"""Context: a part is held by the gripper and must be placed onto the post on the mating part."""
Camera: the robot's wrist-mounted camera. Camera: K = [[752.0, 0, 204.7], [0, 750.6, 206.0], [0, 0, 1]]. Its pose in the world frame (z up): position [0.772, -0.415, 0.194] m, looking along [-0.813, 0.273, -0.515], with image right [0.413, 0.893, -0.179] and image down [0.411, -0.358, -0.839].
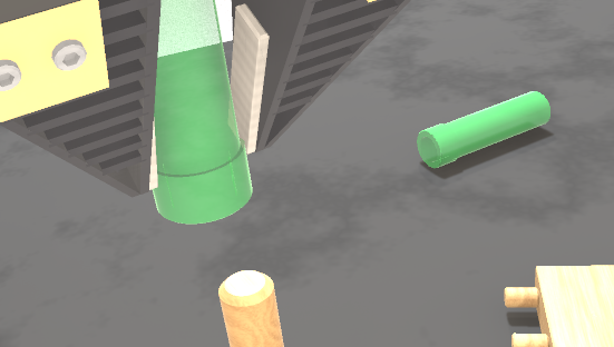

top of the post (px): (244, 282)
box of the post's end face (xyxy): [224, 270, 265, 296]
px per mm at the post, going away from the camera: 2.8
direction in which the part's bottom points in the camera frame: [0.18, 0.84, 0.51]
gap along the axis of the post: 23.9 mm
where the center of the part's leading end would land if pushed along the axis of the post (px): (224, 290)
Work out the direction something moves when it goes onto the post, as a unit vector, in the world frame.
[0.00, 0.00, -1.00]
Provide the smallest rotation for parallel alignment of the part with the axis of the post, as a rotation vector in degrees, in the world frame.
[0, 0, 0]
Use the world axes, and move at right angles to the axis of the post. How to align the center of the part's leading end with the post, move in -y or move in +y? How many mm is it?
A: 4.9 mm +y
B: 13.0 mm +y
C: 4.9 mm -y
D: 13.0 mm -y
A
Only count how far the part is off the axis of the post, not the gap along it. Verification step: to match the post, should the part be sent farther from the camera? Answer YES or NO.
YES
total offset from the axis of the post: 4.9 mm
